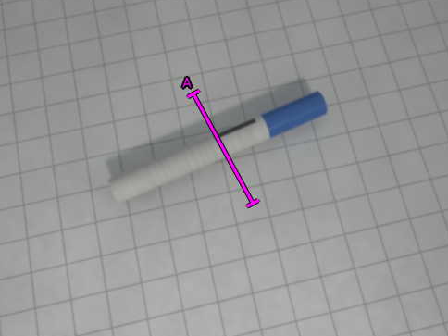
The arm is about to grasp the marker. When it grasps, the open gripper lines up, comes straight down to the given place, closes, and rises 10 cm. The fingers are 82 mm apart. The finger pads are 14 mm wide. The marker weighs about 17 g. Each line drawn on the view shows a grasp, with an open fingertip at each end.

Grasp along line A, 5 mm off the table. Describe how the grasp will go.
It's held firmly, and lifts cleanly.
